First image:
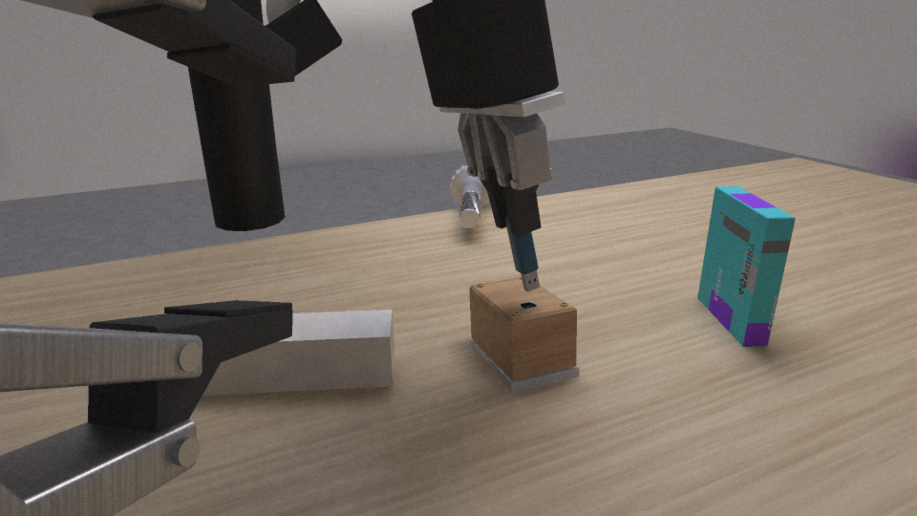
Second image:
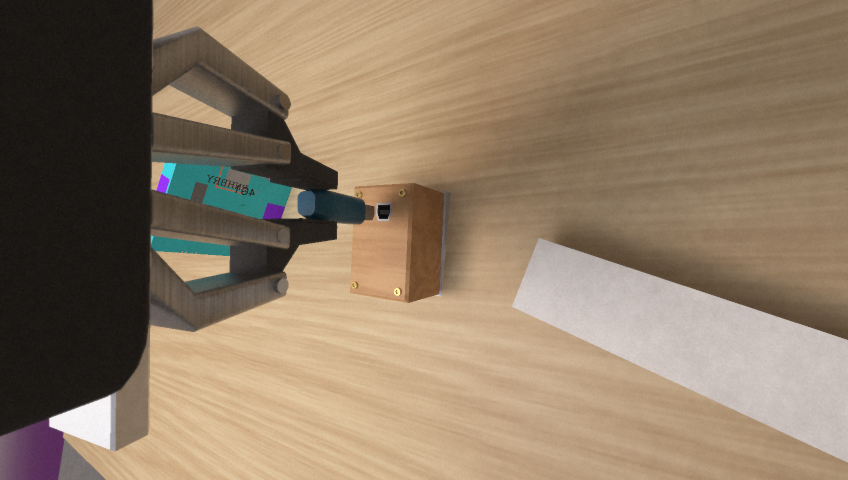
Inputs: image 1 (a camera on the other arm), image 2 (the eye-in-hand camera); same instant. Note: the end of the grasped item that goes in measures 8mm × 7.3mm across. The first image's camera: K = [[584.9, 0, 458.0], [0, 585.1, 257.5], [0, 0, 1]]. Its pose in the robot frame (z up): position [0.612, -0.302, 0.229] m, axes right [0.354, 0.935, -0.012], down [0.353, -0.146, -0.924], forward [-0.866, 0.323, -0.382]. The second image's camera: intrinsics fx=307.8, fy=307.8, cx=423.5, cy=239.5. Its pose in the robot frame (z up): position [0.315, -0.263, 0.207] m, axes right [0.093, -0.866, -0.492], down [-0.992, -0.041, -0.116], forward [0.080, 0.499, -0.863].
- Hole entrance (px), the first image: (527, 305)
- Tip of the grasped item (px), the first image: (531, 288)
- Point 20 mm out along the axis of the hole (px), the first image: (527, 272)
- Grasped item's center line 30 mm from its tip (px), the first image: (521, 240)
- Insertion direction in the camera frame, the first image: [0.05, 0.95, 0.30]
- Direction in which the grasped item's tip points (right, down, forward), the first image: [0.23, 0.91, 0.34]
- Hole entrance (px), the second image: (383, 211)
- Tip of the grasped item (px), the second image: (368, 213)
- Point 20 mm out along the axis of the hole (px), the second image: (358, 207)
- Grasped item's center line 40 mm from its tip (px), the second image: (318, 205)
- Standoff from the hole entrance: 9.4 mm
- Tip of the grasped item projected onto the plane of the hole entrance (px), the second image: (379, 215)
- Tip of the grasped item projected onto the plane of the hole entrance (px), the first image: (531, 303)
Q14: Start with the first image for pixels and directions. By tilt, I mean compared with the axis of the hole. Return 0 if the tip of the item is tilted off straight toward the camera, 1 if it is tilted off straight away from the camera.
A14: 1
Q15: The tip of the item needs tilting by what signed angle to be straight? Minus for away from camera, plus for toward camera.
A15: +4°
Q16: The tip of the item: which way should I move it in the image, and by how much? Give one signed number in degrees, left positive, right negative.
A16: 10°
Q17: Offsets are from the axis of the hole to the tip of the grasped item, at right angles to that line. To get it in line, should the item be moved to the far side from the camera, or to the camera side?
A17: To the camera side, 3.0 mm.
